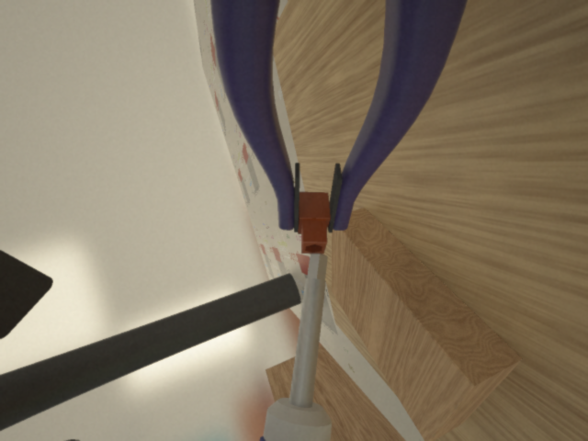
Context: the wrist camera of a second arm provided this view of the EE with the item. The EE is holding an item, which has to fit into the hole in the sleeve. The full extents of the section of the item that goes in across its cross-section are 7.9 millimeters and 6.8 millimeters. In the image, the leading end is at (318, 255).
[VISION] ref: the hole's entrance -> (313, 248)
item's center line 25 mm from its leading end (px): (310, 321)
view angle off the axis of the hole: 64°
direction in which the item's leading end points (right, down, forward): [0.15, -0.92, 0.36]
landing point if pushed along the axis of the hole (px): (318, 247)
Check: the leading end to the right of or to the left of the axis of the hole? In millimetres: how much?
2 mm right
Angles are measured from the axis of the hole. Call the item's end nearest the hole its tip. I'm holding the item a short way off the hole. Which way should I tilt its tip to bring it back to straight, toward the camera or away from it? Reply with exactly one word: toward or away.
away
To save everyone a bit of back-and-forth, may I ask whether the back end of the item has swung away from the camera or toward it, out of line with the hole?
Away
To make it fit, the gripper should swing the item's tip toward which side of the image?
Left
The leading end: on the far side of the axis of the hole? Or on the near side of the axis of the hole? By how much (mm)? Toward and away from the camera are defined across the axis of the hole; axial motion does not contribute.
1 mm to the near side
